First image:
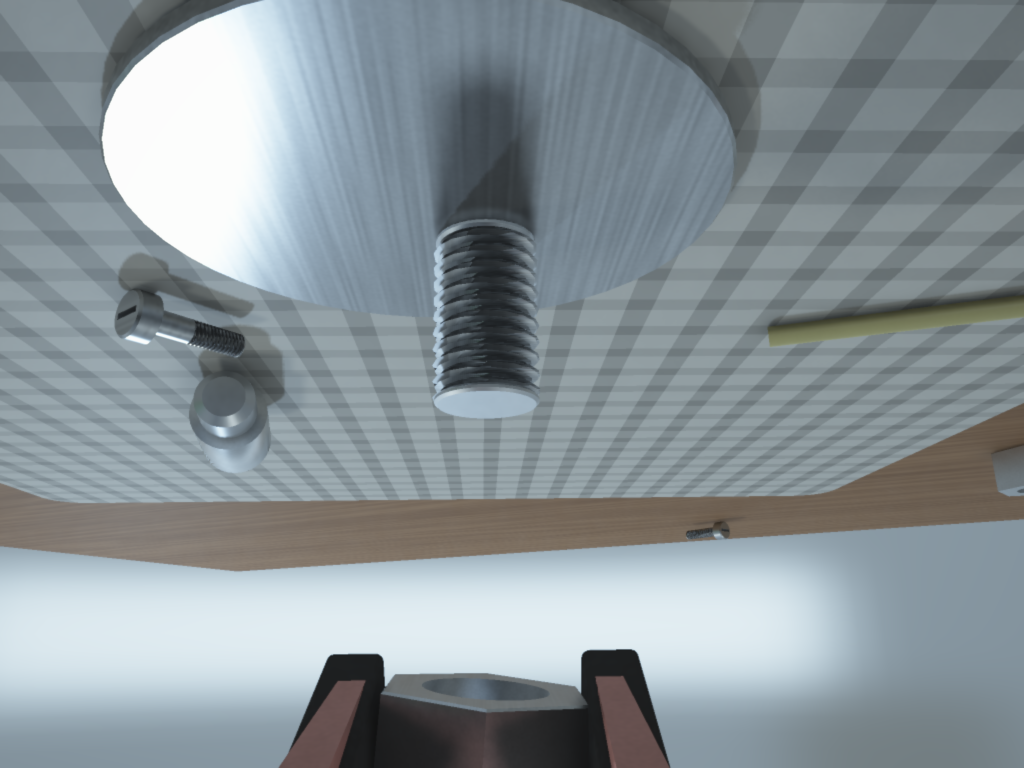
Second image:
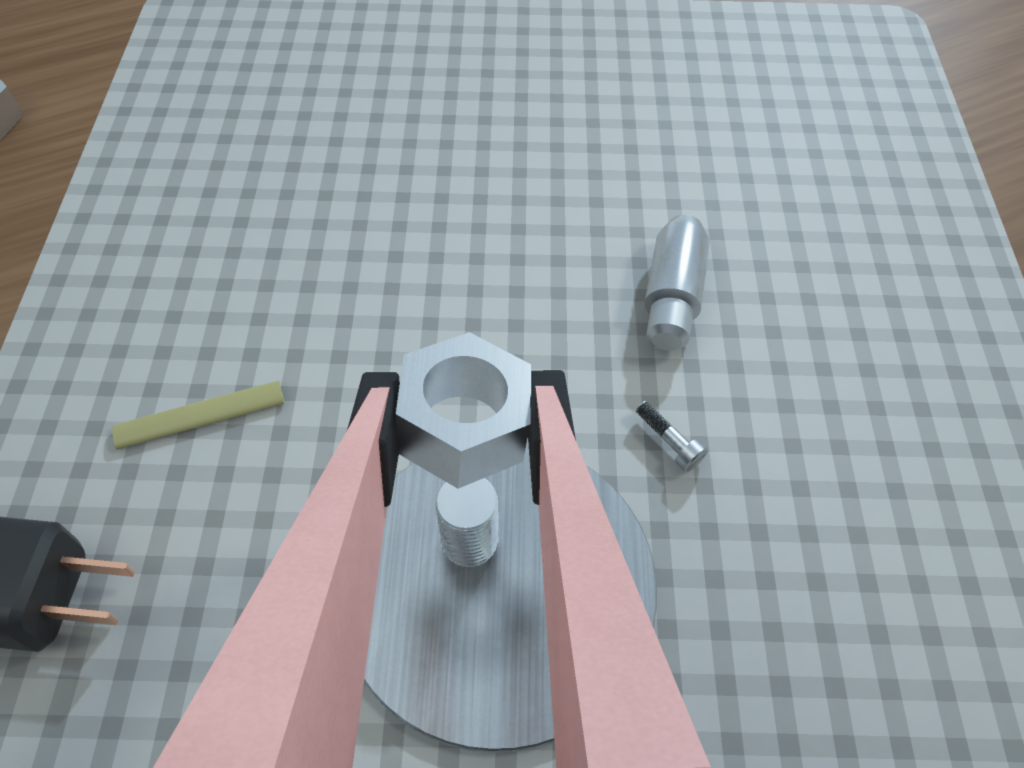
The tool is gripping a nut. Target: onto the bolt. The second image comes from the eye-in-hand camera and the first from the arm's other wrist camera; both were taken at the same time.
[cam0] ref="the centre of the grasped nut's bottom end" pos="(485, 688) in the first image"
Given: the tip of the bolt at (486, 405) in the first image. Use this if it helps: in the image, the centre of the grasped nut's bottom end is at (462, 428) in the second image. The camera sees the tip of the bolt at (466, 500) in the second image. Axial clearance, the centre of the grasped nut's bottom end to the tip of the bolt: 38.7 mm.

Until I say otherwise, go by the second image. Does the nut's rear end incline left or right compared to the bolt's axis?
right
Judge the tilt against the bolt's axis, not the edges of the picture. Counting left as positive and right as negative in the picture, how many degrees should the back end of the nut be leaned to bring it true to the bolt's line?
5.4°
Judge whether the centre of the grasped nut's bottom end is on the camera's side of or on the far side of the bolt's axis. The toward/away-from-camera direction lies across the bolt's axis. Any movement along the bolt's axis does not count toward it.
camera's side
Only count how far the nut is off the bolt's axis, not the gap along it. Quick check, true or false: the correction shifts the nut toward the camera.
False
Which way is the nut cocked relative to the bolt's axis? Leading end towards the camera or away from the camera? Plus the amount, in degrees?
5.8° towards
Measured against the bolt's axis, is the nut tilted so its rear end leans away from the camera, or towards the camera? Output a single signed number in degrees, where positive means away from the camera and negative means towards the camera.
5.8
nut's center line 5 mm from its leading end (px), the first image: (482, 729)
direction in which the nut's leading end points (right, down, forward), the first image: [0.07, -0.98, 0.19]
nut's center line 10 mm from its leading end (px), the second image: (464, 399)
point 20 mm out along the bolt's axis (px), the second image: (463, 463)
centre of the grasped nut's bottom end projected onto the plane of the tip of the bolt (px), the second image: (467, 505)
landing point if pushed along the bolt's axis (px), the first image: (484, 403)
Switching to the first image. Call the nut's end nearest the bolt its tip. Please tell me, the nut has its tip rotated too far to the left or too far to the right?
Too far to the right.
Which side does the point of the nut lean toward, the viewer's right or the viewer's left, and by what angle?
The viewer's right, 4.7°
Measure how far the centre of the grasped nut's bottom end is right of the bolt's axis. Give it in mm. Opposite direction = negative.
-0.4
